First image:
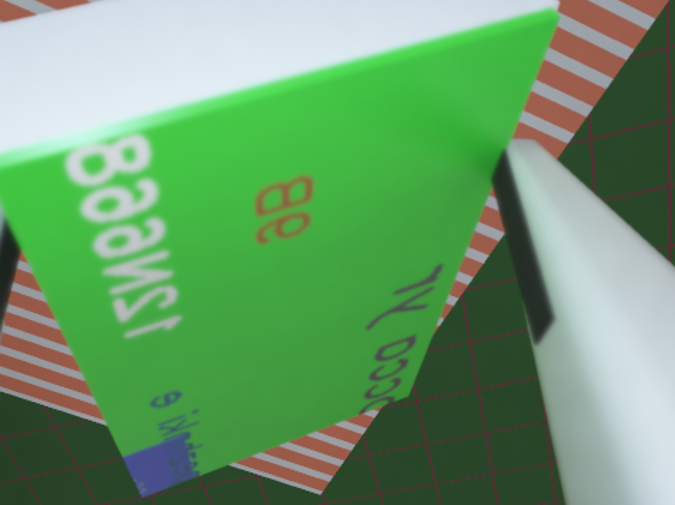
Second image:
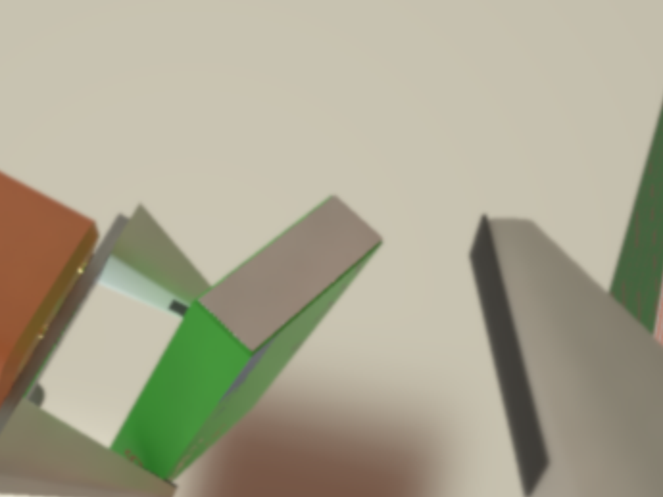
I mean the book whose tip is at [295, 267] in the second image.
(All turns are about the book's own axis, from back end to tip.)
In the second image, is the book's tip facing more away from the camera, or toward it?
toward

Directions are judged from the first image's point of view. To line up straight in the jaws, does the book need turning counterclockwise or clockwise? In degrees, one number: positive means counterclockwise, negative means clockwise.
-21
